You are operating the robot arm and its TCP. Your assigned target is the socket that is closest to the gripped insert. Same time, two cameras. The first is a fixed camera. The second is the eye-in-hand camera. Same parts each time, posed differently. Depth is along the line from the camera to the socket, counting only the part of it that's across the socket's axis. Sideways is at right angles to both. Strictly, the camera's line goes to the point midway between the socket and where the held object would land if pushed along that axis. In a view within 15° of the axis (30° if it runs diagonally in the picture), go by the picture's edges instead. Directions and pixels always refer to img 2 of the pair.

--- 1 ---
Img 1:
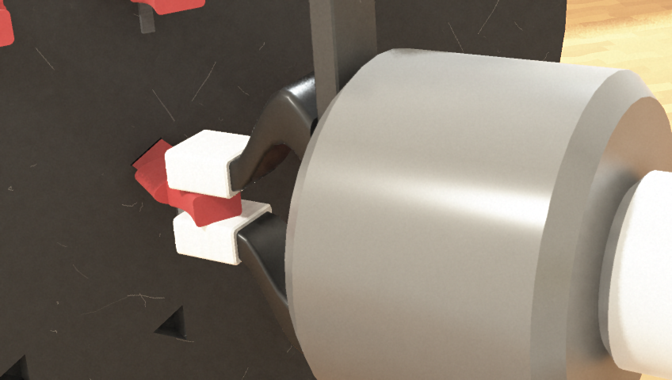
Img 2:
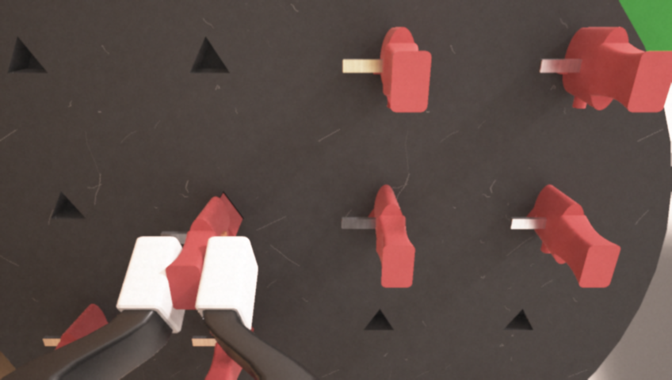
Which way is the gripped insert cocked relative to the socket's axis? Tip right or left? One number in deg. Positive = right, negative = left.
0

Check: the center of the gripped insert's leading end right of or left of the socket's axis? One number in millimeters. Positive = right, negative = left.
0
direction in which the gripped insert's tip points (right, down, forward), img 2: [0.00, -0.41, 0.91]

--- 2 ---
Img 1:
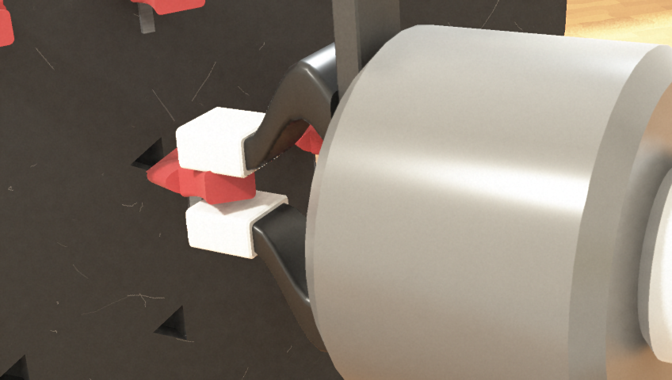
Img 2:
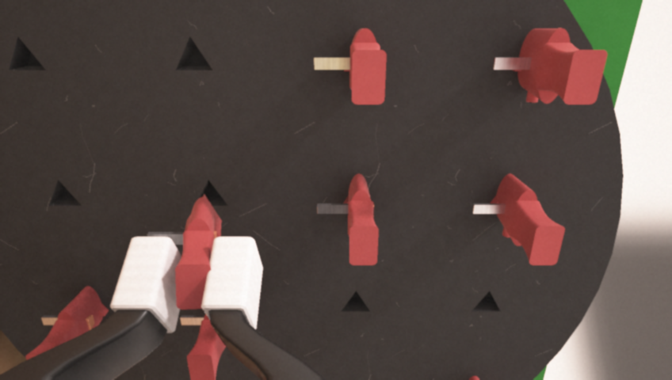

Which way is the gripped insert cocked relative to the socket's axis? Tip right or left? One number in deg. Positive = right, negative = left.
-10

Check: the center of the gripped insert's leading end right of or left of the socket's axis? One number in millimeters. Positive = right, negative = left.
1
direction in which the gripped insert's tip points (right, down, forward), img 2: [-0.21, -0.40, 0.90]

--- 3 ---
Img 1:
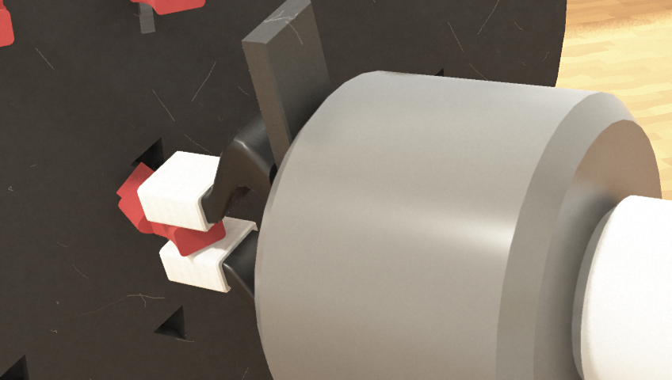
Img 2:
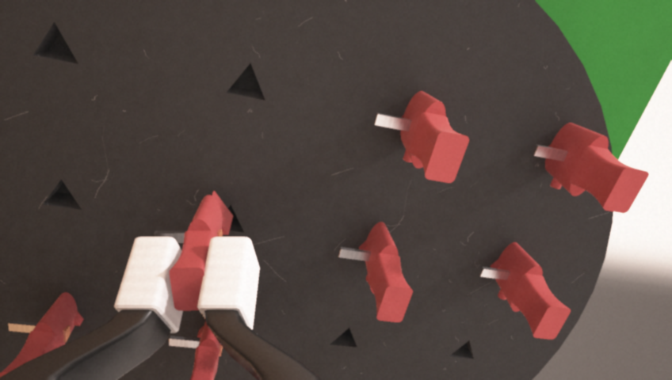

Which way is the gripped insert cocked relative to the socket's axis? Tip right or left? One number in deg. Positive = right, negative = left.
0

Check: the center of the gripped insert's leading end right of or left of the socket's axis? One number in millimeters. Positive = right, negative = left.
-5
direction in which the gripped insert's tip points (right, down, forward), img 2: [-0.09, -0.44, 0.89]

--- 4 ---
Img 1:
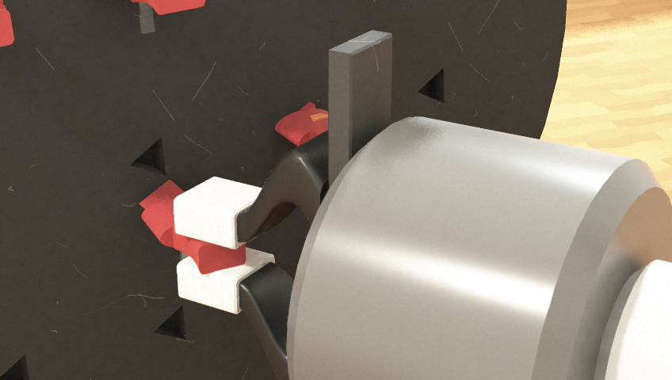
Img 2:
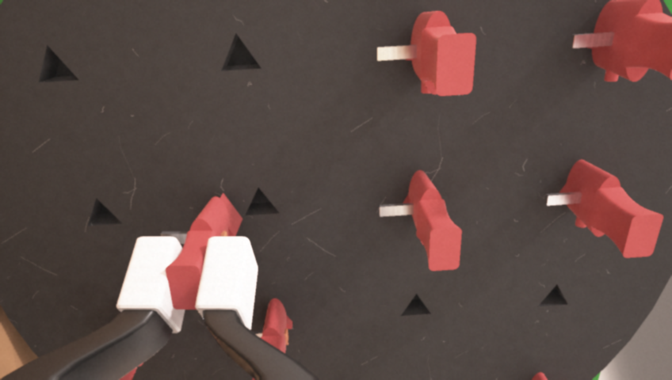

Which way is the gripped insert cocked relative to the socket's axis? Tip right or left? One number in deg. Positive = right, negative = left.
2

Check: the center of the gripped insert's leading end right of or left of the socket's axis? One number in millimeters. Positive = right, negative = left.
-10
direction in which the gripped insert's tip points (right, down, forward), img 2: [0.00, -0.41, 0.91]

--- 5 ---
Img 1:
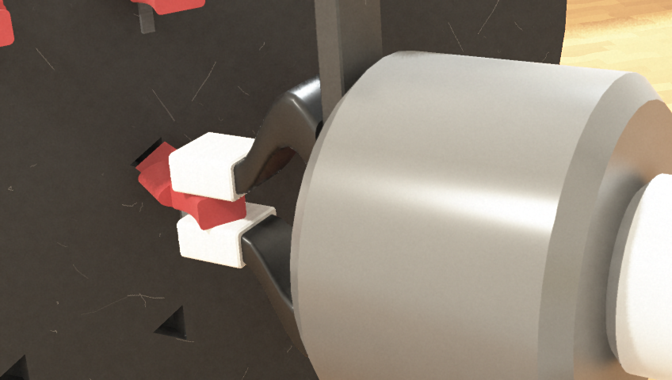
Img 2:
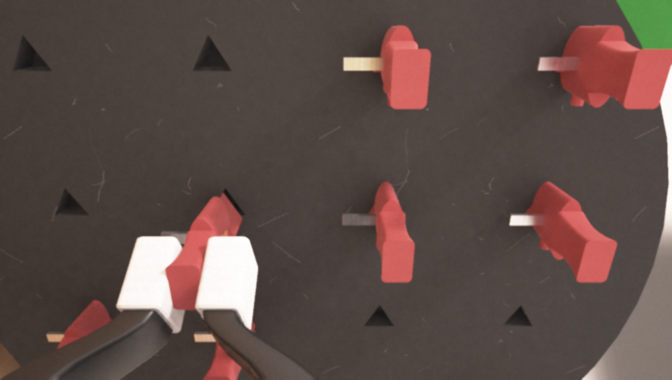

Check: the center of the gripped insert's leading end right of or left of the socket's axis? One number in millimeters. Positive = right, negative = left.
0
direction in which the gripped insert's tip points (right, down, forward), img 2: [0.00, -0.41, 0.91]
